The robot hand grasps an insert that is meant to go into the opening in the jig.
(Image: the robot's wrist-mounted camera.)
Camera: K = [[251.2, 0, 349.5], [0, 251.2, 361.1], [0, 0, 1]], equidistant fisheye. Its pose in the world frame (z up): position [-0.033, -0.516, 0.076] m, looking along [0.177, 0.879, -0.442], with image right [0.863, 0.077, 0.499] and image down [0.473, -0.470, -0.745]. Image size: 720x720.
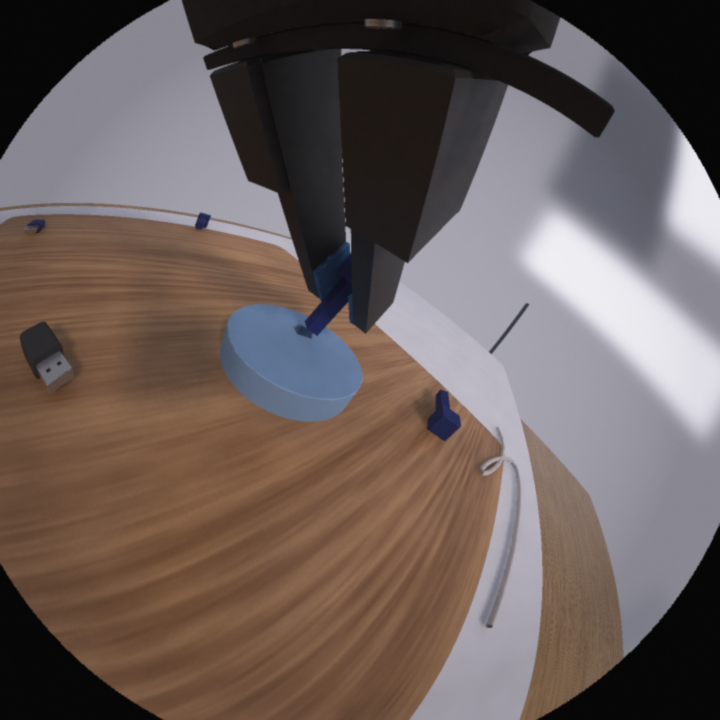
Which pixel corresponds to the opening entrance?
(303, 330)
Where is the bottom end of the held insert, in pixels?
(312, 328)
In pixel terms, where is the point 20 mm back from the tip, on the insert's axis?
(336, 301)
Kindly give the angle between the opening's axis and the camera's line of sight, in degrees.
64
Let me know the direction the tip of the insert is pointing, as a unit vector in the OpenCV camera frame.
[-0.66, 0.63, 0.41]
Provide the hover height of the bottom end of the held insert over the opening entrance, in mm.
5.9
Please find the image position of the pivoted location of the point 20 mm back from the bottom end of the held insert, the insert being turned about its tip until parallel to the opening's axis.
(330, 296)
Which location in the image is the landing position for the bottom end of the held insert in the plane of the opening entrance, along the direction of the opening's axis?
(307, 337)
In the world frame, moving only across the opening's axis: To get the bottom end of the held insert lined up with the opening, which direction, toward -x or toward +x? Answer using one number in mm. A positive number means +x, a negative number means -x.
-4.0
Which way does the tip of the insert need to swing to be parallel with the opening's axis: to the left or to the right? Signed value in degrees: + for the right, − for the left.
11
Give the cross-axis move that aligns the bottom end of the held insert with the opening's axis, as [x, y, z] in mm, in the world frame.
[-4.0, 4.4, 0.0]
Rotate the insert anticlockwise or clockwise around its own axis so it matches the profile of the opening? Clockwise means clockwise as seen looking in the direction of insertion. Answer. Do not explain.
anticlockwise
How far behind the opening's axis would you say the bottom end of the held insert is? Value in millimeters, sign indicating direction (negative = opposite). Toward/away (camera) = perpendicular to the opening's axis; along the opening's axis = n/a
-4.5
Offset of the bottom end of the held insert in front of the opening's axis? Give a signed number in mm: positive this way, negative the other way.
4.5
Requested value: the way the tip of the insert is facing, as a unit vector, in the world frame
[-0.19, 0.01, -0.98]
